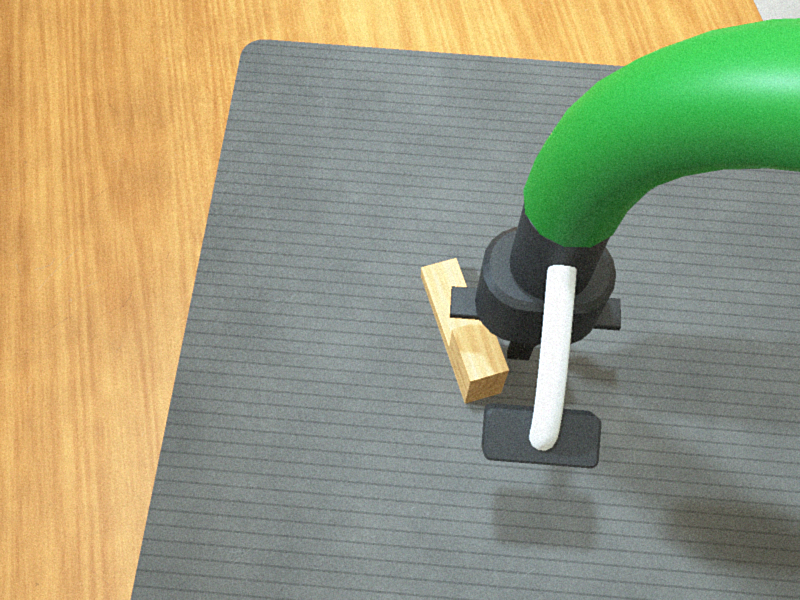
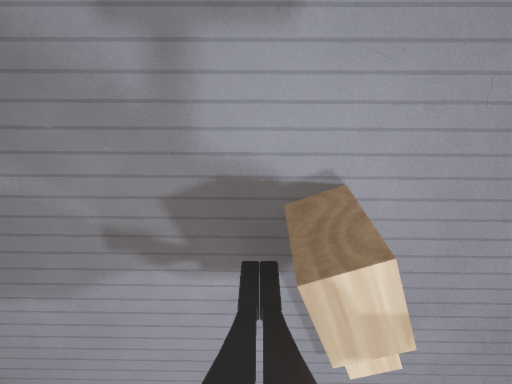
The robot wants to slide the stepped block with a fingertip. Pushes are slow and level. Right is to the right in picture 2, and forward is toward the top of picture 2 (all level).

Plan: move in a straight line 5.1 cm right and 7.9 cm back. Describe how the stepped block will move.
It slides along with almost no turn.
